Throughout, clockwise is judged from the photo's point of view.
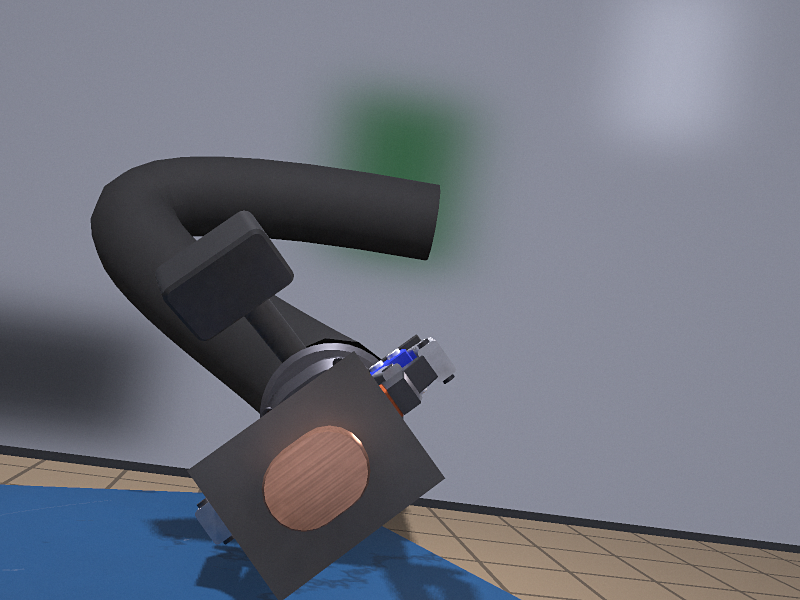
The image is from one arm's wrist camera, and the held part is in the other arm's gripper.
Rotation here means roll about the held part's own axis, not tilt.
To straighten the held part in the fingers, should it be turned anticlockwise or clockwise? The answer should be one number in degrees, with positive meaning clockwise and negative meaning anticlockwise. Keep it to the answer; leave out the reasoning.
0
